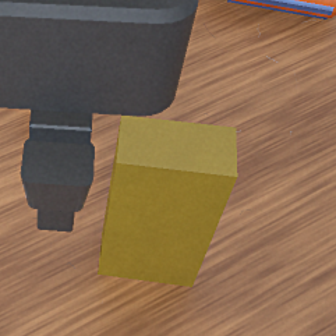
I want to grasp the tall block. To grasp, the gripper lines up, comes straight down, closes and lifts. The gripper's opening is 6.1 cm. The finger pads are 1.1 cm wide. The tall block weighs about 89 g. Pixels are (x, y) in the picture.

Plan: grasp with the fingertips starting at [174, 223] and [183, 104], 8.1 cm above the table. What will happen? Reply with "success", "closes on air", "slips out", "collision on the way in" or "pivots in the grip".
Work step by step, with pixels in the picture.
Way in: clear.
The fingers overlap it by 0.6 cm from their tips.
Width at the pads: 2.4 cm
Once gripped, the pads press on it head-on.
Weight: about 89 g
Center of mass: [159, 208], 0.2 cm horizontally from the middle of where it's gripped
The pads can hold that.
Answer: success
